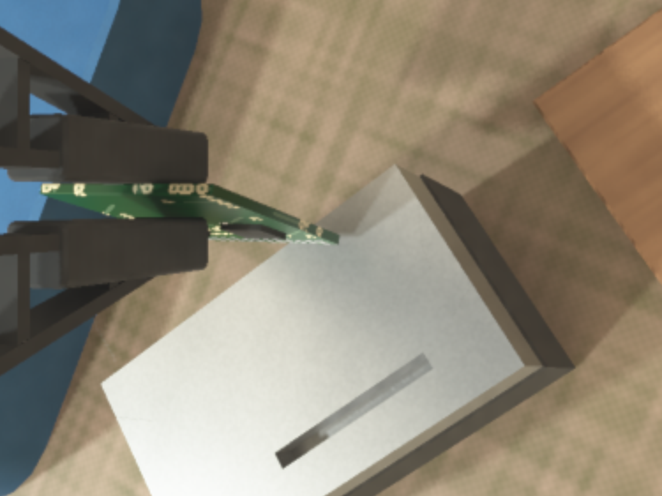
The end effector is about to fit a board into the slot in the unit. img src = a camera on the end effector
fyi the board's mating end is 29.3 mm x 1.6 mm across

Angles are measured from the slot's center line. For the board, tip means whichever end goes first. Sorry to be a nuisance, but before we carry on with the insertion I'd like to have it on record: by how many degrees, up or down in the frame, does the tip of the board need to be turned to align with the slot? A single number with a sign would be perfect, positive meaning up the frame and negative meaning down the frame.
+3°
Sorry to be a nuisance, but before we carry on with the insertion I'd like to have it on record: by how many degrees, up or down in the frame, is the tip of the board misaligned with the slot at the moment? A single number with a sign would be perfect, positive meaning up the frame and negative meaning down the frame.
-3°
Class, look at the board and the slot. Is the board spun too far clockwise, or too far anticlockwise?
clockwise
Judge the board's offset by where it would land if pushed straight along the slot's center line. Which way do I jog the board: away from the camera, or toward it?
toward
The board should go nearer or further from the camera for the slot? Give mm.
Nearer, 19 mm.
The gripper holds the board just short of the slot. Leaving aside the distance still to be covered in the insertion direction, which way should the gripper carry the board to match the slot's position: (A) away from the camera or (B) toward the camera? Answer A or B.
B
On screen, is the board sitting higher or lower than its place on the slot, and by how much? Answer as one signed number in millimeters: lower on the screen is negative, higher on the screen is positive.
+27 mm
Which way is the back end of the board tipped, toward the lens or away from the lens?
Away from the lens
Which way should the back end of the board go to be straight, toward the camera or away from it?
Toward the camera, by 2°.
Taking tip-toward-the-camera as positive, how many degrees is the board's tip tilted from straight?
2 degrees
